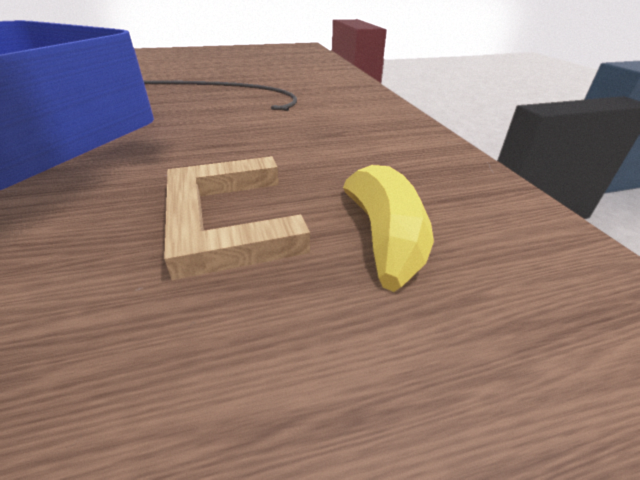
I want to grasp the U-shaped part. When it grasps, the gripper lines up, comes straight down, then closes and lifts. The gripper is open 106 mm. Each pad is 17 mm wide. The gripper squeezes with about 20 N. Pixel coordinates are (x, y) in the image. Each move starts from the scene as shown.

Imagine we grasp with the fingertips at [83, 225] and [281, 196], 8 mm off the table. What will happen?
It's held firmly, and lifts cleanly.

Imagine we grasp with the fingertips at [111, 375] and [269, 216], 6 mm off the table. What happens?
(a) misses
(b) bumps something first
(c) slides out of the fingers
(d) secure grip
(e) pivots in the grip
d

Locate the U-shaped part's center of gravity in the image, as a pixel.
[217, 208]
